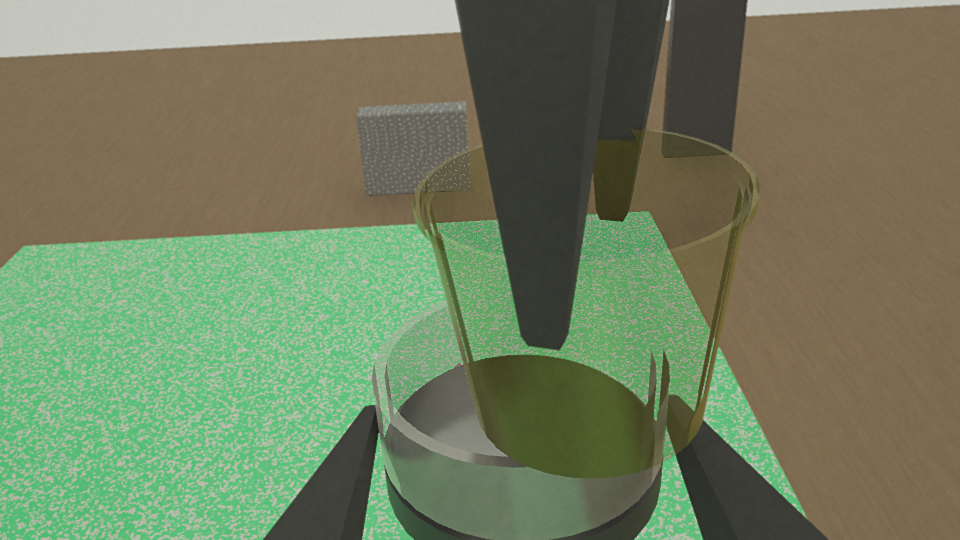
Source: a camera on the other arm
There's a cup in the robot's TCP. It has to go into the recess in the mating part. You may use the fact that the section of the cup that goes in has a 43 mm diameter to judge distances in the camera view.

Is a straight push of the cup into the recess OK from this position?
Not yet. Tilt the cup's back end 2° right, pivoting on its leading end. Shift the cup 13.7 mm left and 15.1 mm to the far side. Then guide it straight in.
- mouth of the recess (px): (519, 363)
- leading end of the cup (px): (588, 398)
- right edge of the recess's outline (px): (655, 363)
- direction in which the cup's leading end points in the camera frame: [0.09, 0.87, 0.48]
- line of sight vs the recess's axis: 53°
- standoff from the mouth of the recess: 2.9 mm
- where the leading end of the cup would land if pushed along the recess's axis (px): (587, 410)
